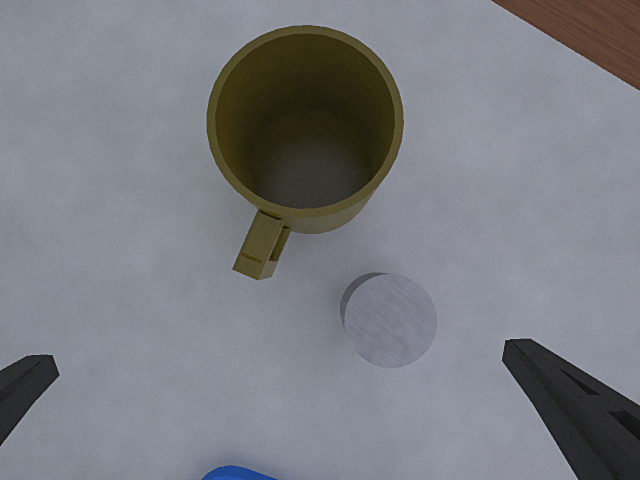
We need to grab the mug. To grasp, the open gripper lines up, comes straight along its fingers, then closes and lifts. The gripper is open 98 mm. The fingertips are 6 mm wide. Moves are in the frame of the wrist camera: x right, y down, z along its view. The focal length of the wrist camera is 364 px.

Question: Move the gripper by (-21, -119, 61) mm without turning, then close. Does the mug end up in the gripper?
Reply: No
